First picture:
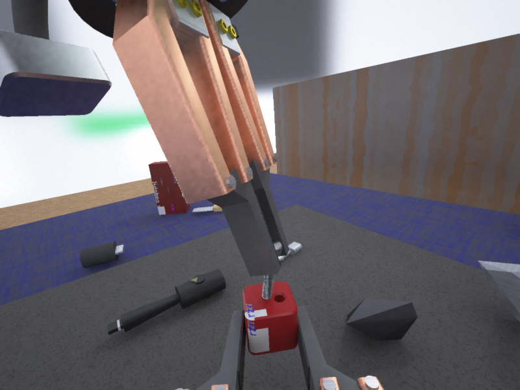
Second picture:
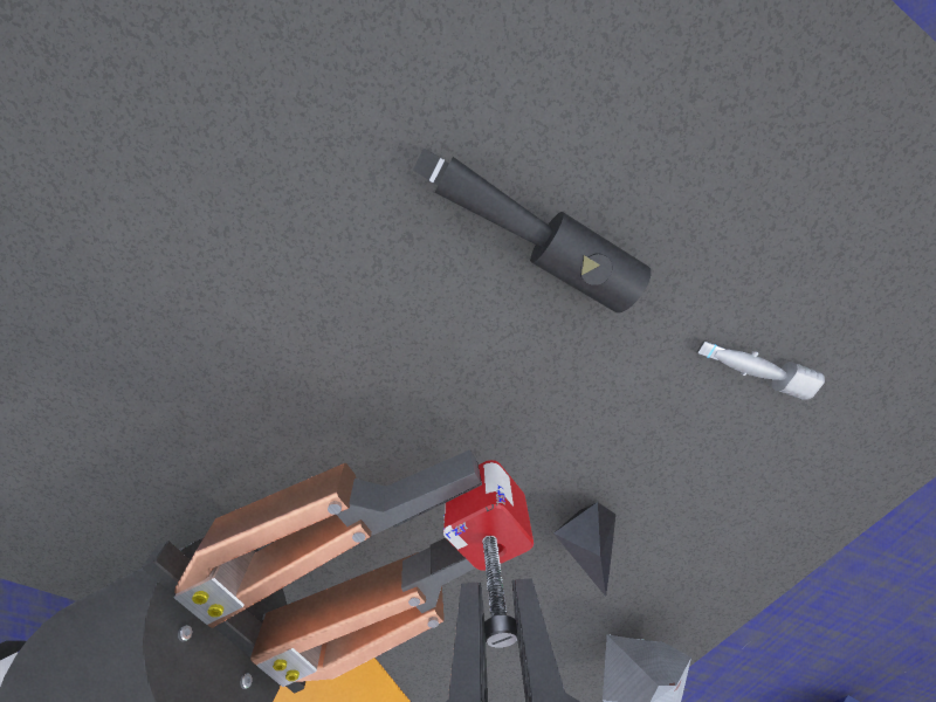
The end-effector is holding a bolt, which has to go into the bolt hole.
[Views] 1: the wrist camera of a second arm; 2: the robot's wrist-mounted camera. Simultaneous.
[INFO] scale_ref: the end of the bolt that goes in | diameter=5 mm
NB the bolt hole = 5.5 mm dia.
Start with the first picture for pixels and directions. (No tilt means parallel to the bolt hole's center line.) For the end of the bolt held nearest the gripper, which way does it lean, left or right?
right

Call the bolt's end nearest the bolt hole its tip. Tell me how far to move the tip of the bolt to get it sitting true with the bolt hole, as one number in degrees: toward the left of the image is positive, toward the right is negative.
-8°

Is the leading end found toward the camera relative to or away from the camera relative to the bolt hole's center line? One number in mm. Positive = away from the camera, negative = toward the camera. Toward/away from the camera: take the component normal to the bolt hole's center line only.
0.3
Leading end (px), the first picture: (266, 296)
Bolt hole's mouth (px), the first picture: (279, 297)
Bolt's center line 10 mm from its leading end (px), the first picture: (268, 280)
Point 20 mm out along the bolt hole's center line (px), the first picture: (278, 264)
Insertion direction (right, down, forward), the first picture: [0.05, 0.95, 0.31]
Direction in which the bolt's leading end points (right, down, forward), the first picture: [-0.08, 0.95, 0.31]
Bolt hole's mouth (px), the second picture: (496, 550)
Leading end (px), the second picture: (489, 539)
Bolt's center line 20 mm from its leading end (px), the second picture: (496, 599)
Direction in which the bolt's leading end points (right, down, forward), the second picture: [-0.07, -0.54, 0.84]
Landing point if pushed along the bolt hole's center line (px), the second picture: (489, 538)
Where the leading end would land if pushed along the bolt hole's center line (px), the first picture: (266, 297)

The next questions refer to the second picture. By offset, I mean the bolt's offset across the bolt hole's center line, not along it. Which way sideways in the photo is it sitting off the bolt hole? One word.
left

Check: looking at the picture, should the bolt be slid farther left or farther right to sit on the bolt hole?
Farther right
